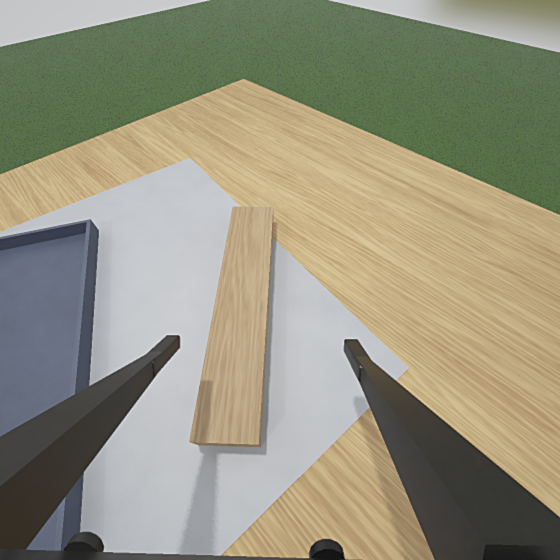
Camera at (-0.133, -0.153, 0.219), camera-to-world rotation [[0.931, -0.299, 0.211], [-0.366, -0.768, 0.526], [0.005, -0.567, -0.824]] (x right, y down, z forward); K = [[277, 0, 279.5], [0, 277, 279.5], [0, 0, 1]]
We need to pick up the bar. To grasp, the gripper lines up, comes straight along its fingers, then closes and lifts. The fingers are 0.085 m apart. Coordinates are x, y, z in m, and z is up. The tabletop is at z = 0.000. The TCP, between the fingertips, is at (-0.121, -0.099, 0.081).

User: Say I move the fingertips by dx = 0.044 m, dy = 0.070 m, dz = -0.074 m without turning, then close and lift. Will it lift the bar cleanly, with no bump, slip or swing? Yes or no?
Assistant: No

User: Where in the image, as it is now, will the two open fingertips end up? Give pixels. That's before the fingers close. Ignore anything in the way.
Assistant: (238, 288) and (332, 290)

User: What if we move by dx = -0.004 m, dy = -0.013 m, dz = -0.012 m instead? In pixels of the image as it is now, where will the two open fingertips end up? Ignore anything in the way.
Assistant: (183, 374) and (343, 378)

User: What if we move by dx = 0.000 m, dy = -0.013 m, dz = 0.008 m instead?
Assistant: (180, 359) and (360, 363)
